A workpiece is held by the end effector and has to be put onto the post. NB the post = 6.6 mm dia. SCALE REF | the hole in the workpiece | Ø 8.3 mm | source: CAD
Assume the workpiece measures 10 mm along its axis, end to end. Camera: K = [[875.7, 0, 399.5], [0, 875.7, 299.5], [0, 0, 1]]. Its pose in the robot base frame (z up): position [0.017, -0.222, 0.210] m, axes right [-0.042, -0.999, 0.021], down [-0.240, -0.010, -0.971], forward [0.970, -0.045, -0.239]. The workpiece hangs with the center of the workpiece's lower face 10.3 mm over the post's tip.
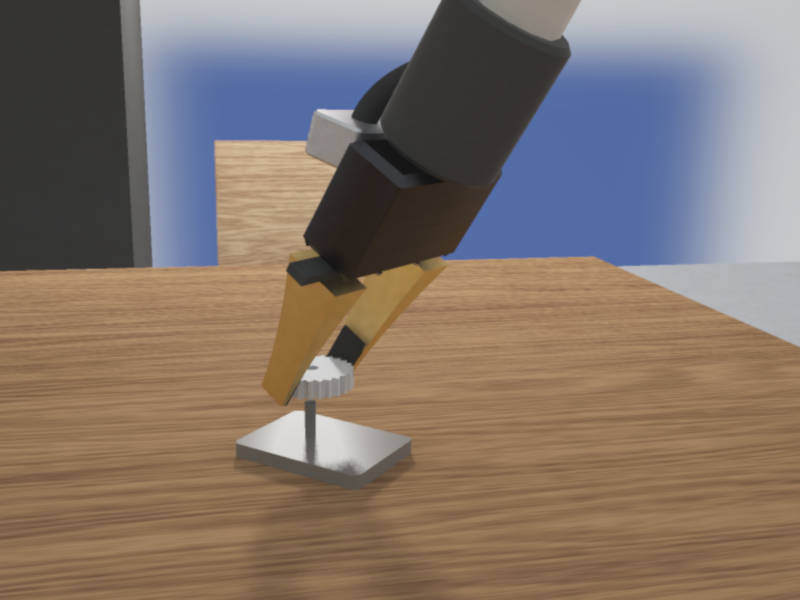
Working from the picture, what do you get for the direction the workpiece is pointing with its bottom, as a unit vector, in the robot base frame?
[0.00, 0.00, -1.00]
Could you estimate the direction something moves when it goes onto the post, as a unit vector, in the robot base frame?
[0.00, 0.00, -1.00]
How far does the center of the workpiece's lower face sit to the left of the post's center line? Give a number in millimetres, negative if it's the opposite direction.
-0.7
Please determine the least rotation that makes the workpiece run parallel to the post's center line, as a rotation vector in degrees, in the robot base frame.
[0, 0, 0]
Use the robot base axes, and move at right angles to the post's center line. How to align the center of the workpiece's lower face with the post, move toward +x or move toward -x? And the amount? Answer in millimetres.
+x, 0.4 mm
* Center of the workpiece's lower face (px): (311, 385)
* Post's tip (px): (310, 401)
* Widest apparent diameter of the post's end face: 11 px
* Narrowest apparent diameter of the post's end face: 4 px
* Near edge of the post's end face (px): (310, 403)
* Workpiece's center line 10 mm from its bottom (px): (311, 368)
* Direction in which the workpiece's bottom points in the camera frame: [-0.02, 0.97, 0.24]
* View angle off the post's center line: 70 degrees
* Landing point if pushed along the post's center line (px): (311, 402)
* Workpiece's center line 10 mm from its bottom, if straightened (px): (311, 368)
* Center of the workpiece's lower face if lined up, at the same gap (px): (310, 384)
